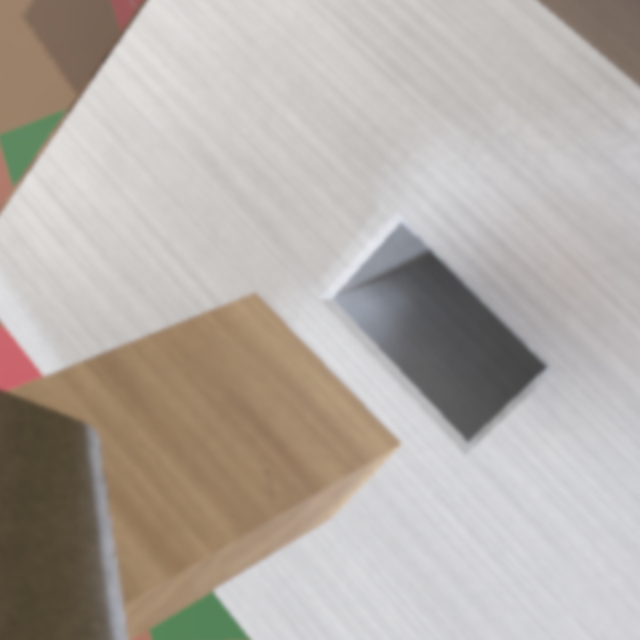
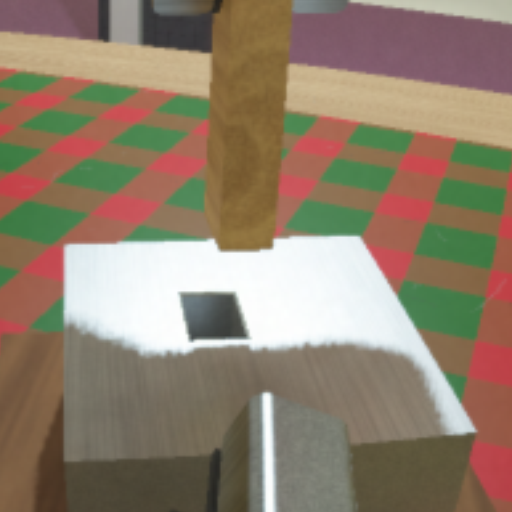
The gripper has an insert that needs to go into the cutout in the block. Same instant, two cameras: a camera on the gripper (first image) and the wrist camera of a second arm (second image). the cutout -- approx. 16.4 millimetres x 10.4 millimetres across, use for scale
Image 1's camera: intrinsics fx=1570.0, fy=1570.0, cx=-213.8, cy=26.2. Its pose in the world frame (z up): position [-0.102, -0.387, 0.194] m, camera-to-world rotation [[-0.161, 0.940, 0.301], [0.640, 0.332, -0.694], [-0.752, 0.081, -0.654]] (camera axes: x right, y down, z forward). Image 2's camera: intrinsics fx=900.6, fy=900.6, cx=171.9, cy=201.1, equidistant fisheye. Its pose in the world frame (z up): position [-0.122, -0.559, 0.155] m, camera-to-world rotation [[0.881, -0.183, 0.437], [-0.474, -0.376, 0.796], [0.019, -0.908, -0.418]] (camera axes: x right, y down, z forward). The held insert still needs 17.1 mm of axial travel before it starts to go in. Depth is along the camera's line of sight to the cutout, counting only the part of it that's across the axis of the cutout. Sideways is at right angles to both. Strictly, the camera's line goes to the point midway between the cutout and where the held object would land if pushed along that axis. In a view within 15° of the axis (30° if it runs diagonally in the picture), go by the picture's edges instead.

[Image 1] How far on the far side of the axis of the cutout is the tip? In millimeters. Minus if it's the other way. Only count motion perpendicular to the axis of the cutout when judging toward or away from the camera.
3.5
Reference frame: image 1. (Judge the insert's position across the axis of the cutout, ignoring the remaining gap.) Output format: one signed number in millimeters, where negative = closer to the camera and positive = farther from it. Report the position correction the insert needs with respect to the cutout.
-3.5
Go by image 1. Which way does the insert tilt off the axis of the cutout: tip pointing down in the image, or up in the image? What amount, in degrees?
up, 1 degree
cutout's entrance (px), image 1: [430, 332]
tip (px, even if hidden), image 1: [297, 401]
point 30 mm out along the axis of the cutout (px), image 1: [234, 417]
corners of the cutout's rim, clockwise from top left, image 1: [397, 222], [544, 368], [464, 444], [328, 299]
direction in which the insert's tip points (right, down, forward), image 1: [0.75, -0.11, 0.66]
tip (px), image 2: [237, 233]
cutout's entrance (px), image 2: [213, 314]
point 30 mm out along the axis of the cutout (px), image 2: [220, 167]
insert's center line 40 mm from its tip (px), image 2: [250, 13]
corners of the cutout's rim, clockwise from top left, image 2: [181, 293], [233, 291], [248, 337], [191, 339]
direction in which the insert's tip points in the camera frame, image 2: [-0.03, 0.92, 0.40]
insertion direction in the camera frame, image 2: [-0.02, 0.91, 0.42]
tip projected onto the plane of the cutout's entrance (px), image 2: [232, 314]
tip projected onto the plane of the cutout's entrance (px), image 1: [402, 355]
